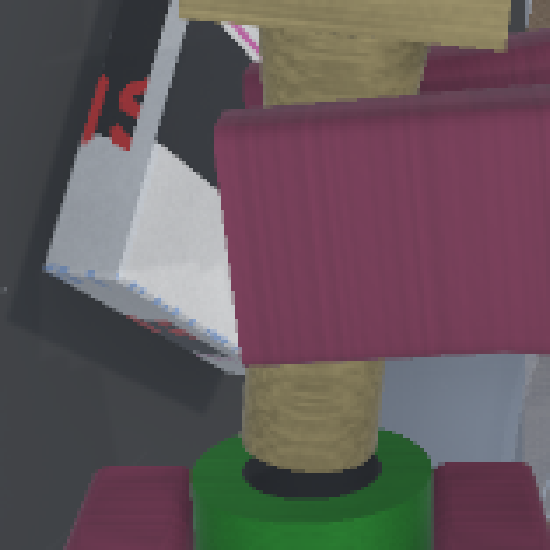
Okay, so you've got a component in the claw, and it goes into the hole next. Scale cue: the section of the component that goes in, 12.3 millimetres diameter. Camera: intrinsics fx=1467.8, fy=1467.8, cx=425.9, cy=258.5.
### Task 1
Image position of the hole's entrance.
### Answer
(312, 468)

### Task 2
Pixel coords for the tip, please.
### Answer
(308, 445)

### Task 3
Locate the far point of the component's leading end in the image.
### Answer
(307, 420)

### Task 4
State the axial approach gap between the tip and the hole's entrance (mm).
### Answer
2.4 mm

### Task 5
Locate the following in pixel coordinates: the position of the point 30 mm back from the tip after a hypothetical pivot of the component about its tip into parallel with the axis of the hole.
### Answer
(299, 116)

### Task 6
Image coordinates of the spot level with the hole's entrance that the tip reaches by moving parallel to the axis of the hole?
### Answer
(309, 469)

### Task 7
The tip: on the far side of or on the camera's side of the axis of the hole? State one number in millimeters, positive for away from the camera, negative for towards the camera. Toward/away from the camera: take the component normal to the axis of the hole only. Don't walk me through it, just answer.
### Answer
0.0

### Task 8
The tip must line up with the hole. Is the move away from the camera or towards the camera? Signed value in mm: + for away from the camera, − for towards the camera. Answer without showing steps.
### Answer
0.0

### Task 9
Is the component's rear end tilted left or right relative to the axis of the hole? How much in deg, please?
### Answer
Right, 6°

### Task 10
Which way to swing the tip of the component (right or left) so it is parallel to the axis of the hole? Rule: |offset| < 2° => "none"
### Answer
Right
